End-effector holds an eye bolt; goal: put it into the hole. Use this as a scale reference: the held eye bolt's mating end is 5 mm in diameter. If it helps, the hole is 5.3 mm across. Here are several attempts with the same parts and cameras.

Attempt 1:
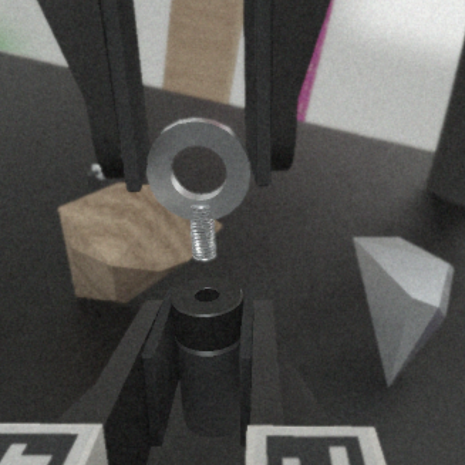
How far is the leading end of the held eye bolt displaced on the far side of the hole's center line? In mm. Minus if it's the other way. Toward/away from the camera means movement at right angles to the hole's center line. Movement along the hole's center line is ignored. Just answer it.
0.0

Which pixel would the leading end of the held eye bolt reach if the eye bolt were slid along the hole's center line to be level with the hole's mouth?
(206, 294)

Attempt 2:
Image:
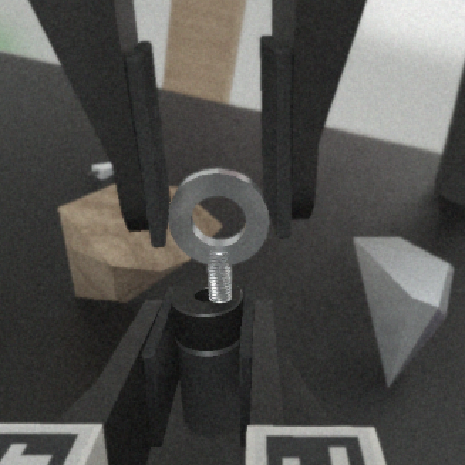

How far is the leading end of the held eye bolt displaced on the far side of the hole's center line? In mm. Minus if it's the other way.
-2.5

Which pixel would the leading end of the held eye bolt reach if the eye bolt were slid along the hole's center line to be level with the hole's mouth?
(220, 300)

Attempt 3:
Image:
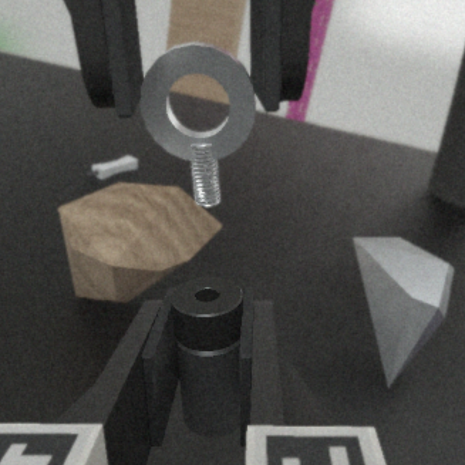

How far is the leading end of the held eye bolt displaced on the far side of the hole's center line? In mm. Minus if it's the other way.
-2.8

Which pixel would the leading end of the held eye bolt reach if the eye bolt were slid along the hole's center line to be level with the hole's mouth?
(213, 301)

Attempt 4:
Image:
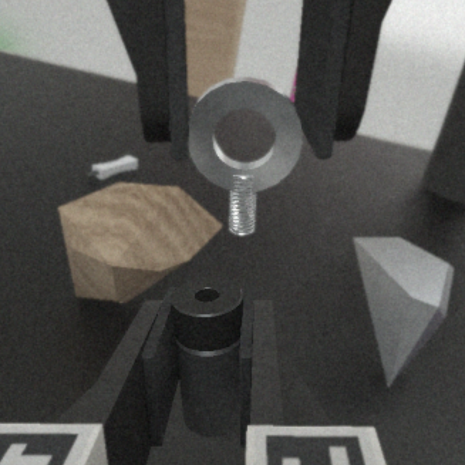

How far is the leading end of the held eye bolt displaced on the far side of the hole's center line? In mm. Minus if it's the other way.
-5.0

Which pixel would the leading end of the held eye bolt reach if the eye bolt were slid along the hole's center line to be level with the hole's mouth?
(243, 305)
